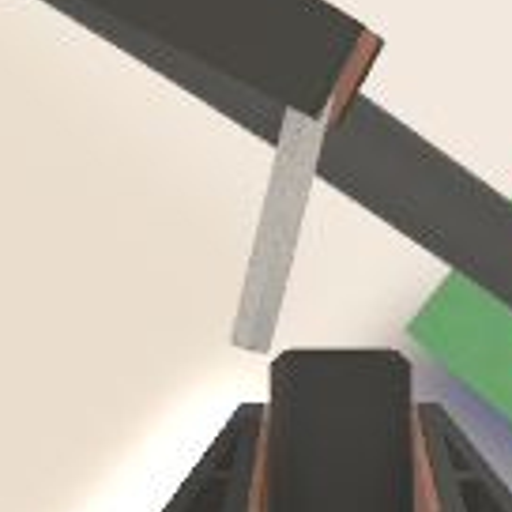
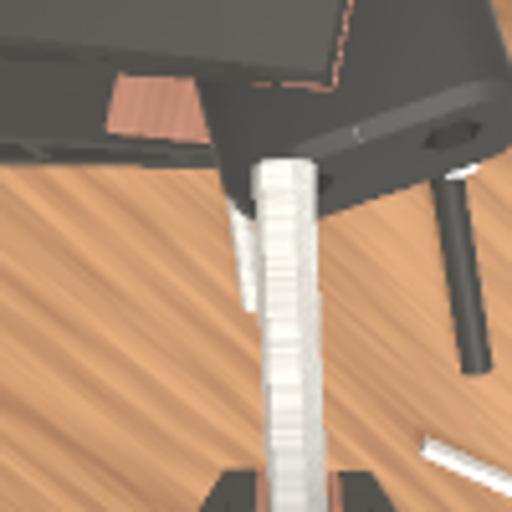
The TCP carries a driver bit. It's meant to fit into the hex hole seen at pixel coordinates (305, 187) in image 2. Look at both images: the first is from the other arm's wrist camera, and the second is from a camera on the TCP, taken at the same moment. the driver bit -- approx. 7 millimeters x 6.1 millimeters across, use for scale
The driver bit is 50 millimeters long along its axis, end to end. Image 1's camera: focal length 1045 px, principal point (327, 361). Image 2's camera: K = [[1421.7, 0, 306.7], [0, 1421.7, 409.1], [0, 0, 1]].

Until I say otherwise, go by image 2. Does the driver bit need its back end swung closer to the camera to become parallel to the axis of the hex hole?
Yes
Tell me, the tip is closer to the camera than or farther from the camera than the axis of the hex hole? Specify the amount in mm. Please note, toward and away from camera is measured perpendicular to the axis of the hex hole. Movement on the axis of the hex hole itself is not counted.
11.5 mm closer
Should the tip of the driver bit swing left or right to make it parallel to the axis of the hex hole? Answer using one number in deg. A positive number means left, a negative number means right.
14
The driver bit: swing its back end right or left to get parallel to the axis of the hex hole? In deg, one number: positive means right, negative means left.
14
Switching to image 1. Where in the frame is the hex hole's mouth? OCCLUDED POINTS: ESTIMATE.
(325, 355)
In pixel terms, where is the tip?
(249, 347)
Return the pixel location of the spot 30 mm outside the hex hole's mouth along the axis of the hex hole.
(326, 164)
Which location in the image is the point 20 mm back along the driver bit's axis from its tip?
(281, 218)
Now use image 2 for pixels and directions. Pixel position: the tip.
(283, 161)
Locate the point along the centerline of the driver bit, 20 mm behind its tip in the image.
(290, 338)
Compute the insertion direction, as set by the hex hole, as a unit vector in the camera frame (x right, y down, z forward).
[-0.25, -0.93, 0.25]
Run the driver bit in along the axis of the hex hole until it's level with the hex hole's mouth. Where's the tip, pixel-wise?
(280, 152)
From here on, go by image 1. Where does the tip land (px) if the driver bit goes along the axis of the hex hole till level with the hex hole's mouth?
(249, 355)
